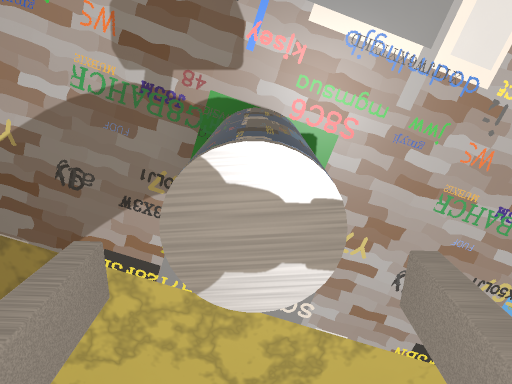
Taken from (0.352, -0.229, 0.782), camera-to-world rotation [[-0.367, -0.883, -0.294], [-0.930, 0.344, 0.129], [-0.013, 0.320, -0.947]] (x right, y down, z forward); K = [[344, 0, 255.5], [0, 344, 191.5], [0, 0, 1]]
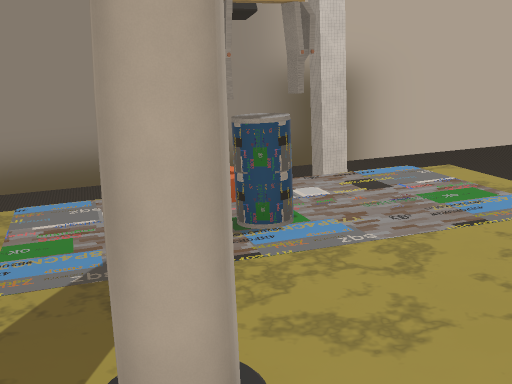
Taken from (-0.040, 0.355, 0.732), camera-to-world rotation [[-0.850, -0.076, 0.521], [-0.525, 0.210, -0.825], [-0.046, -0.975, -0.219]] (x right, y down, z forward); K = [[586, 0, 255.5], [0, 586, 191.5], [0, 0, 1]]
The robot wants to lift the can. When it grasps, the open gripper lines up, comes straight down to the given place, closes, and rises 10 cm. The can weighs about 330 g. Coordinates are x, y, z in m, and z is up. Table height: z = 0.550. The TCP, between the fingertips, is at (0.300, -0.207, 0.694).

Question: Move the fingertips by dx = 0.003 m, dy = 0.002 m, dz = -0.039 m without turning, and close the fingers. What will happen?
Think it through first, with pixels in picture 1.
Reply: Open fingertips: (140, 213) and (360, 220)
Their height above the table: 0.105 m
Way in: clear.
The fingers overlap it by 0.017 m from their tips.
Width at the pads: 0.065 m
Once gripped, the pads press on it head-on.
Weight: about 330 g
Center of mass: (255, 183), 0.001 m horizontally from the middle of where it's gripped
The pads can hold that.
Answer: It's held firmly, and lifts cleanly.

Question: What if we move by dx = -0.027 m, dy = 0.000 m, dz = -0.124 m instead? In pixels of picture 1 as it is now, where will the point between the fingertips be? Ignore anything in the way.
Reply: (273, 205)

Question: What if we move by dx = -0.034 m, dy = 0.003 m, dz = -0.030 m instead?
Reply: (280, 304)

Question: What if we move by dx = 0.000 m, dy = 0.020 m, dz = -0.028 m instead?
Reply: (207, 250)
